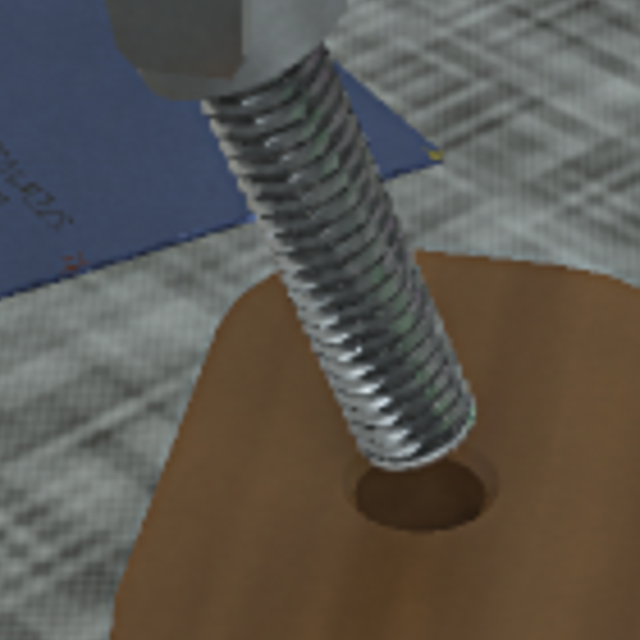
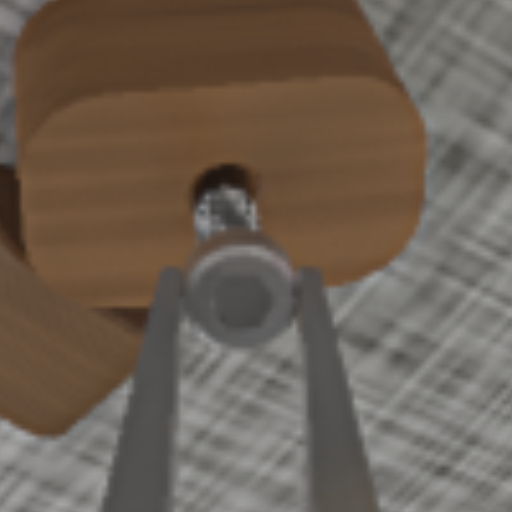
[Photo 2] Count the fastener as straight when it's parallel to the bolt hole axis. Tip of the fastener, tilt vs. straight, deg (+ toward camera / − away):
-21°
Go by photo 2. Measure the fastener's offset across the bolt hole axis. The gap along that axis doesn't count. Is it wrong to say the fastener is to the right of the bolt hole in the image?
Yes
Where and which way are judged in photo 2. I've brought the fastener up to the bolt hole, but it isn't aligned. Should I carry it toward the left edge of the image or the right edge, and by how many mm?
The right edge, 1.0 mm
